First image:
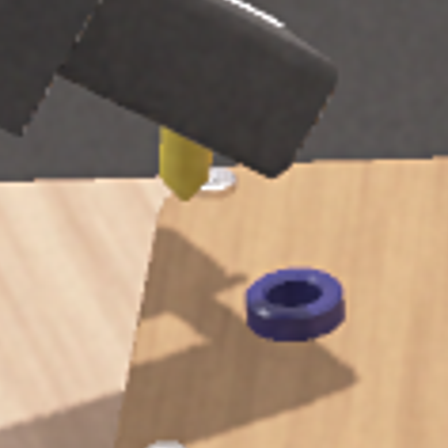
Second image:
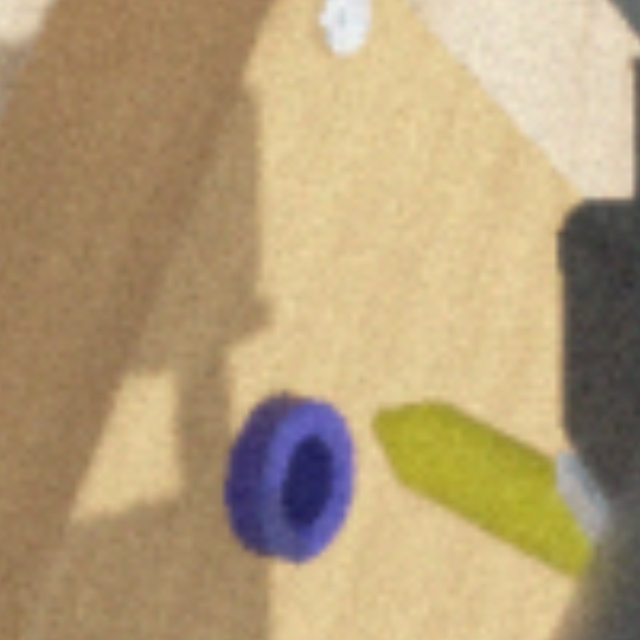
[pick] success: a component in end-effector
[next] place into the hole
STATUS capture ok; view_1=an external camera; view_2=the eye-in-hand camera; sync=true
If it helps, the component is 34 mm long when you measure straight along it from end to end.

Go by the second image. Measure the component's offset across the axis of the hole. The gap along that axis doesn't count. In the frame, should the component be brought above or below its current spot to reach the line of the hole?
Below
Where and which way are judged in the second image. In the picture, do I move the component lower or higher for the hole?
Move it lower in the picture.
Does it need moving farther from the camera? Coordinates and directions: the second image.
Yes.
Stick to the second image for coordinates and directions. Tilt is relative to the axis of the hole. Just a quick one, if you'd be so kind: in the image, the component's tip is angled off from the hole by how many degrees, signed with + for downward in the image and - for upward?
-14.1°
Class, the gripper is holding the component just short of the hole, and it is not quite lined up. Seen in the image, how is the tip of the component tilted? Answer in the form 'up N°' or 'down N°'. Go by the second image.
up 14.1°
